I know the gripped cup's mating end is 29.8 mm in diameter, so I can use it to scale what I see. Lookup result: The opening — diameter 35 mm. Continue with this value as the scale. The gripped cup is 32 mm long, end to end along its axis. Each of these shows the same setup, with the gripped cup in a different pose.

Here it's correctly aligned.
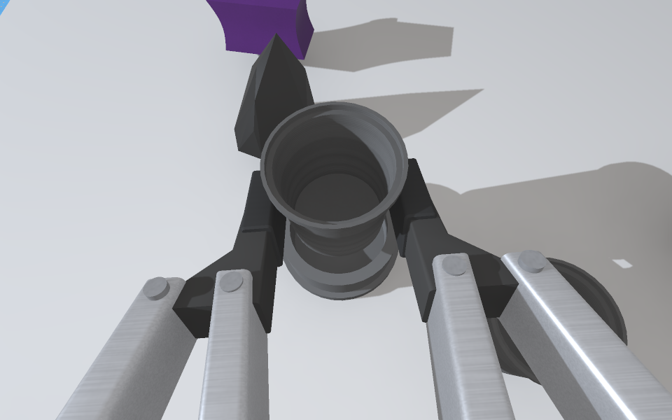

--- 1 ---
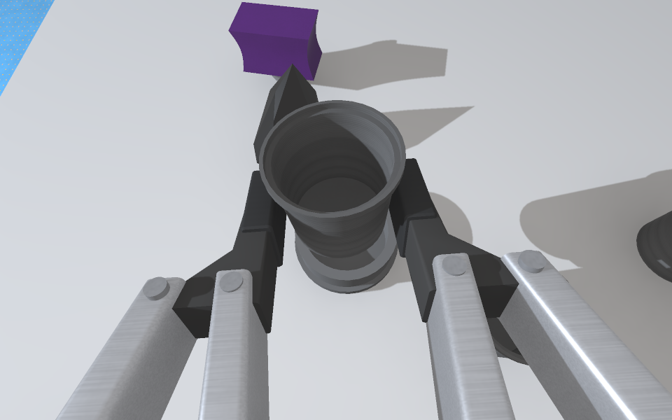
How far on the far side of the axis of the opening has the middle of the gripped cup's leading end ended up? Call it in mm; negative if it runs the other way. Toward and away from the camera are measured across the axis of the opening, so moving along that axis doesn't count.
-6.7
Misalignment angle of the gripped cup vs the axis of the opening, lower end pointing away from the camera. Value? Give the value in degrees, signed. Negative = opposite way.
-5
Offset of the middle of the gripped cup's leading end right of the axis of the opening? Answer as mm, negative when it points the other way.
-2.3
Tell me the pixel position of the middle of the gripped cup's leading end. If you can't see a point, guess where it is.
(339, 214)
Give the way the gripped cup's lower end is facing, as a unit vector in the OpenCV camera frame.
[0.08, 0.48, 0.87]

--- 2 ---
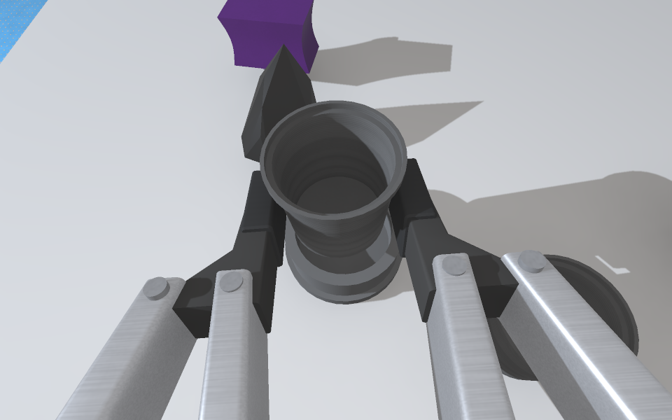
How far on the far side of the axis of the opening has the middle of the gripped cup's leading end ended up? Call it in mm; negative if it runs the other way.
-1.5
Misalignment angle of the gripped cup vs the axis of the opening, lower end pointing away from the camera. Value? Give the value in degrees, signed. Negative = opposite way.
0
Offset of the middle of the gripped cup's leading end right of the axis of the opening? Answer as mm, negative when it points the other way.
-1.5
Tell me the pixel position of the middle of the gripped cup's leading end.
(337, 214)
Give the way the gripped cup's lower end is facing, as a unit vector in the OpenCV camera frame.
[0.06, 0.47, 0.88]

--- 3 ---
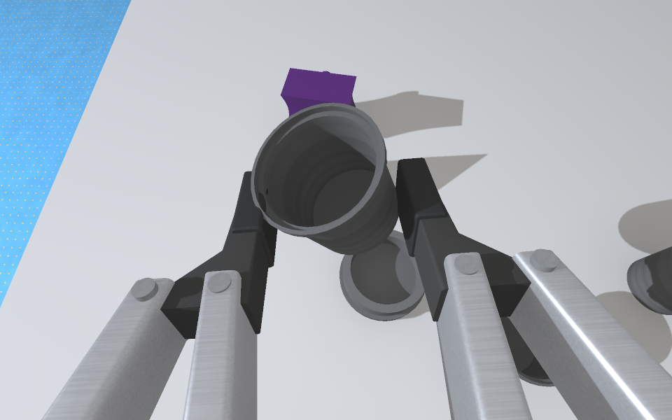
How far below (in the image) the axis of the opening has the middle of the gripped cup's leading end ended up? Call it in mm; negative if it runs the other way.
-2.9
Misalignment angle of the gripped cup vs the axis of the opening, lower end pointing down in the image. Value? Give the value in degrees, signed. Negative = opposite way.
-2
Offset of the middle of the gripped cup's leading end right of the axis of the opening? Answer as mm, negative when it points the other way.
-16.8
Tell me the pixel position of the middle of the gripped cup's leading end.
(353, 209)
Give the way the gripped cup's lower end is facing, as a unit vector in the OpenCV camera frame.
[0.37, 0.34, 0.86]

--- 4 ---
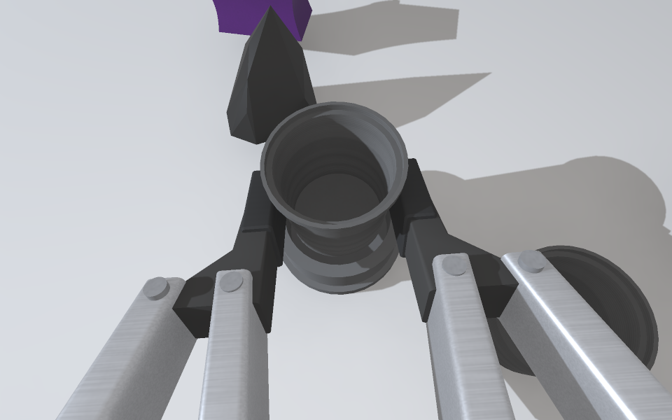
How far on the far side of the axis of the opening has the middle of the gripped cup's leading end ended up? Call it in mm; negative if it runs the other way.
-0.5
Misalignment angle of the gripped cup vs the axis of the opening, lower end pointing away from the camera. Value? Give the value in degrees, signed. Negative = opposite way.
0
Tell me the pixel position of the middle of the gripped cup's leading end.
(337, 212)
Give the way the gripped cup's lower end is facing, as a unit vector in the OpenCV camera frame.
[0.05, 0.40, 0.91]

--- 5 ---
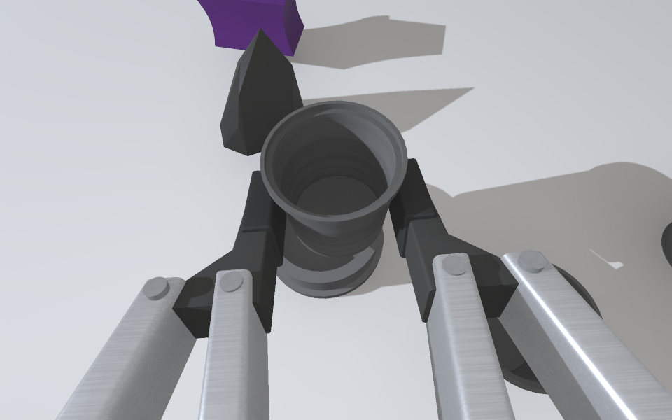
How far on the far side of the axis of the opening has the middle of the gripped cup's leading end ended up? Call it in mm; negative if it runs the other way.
-2.0
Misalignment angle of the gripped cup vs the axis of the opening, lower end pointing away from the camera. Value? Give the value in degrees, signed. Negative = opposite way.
-3
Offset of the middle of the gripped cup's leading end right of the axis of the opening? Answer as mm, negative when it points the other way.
6.0
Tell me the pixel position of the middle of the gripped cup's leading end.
(337, 214)
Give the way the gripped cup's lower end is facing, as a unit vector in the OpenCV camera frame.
[0.05, 0.46, 0.89]

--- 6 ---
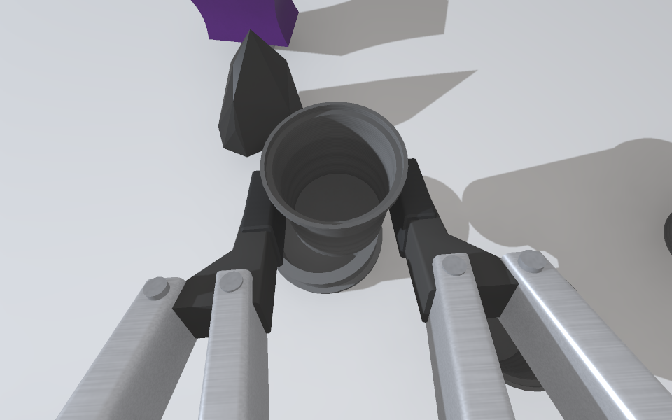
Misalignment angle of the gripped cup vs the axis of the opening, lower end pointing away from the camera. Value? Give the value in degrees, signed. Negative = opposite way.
-5
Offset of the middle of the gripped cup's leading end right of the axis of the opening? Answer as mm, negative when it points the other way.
7.1
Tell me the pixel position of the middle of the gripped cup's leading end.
(337, 212)
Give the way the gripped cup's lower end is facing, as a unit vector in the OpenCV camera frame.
[0.05, 0.40, 0.91]

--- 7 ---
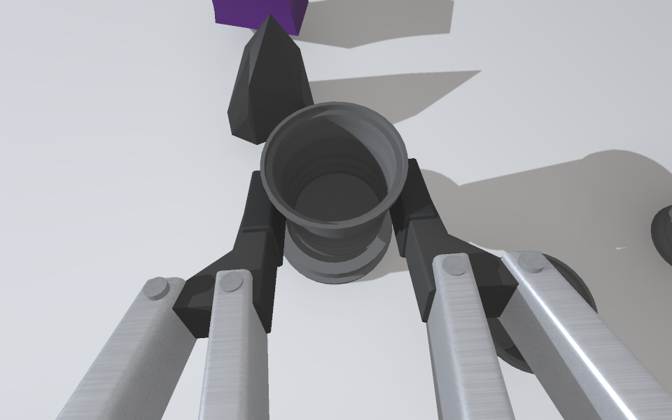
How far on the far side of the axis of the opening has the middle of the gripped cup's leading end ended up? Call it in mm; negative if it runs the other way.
-3.0
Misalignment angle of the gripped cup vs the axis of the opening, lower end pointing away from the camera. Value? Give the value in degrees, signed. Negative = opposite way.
-6
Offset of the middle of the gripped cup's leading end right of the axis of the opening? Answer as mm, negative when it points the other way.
1.3
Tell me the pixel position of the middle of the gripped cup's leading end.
(337, 212)
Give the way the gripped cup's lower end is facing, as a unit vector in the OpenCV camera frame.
[0.05, 0.40, 0.91]
